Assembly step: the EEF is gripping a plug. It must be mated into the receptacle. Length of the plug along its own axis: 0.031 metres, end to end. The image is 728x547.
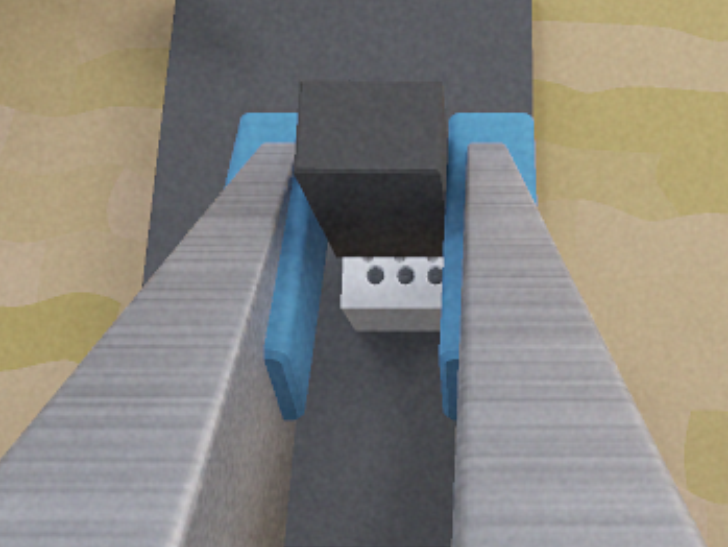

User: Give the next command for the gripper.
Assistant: It's lined up and straight, so guide it straight in.
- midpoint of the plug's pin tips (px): x=400, y=240
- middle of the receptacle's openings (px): x=405, y=260
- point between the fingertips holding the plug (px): x=390, y=149
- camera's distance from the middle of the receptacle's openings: 11.6 cm
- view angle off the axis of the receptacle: 17 deg
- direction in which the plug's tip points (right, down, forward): [-0.01, 0.32, 0.95]
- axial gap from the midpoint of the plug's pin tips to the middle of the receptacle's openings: 7 mm
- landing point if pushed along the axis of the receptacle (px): x=406, y=259
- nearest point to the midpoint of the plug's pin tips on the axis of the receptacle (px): x=400, y=242
